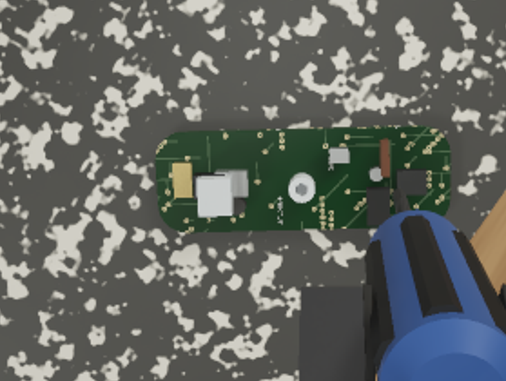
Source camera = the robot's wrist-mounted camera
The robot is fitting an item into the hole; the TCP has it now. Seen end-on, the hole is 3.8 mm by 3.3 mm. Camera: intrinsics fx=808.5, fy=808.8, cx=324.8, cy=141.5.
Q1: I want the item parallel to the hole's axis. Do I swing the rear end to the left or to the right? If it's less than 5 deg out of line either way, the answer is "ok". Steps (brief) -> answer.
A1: Tip at (398, 194)
50 mm back along its center line: (417, 260)
If it were straight, that would be at (426, 263)
The difference has a component of 9.7 px to the left
At about 5.49 px/mm, that's 9.7 / 5.49 = 1.8 mm
Its rear end leans asin(1.8 / 50) = 2° that way, so its tip points to the right
=> ok

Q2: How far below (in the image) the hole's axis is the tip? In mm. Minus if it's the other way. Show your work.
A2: Tip at (398, 194), hole at (301, 190)
Gap along the axis ≈ 31.8 mm
Pushed straight in, it lands at (386, 165)
Its miss has a component of 24.1 px toward the top of the picture
Scale that way ≈ 3.45 px/mm
Offset = 24.1 / 3.45 = 7.0 mm
=> -7.0

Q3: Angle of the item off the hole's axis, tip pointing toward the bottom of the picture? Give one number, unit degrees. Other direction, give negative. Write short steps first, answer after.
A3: Tip at (398, 194)
50 mm back along its center line: (417, 260)
If it were straight, that would be at (426, 263)
The difference has a component of 2.9 px toward the top of the picture
At about 5.25 px/mm, that's 2.9 / 5.25 = 0.6 mm
Its rear end leans asin(0.6 / 50) = 1° that way, so its tip points toward the bottom of the picture
=> +1

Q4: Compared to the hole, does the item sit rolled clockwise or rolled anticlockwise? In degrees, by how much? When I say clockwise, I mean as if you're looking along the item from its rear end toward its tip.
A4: Hard to tell from this view: probably between 24 deg clockwise and 13 deg anticlockwise. I'd look again from closer, or from another side.

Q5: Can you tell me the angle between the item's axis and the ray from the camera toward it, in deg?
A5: 14 deg

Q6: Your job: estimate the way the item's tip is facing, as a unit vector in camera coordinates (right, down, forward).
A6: [0.02, -0.18, 0.98]
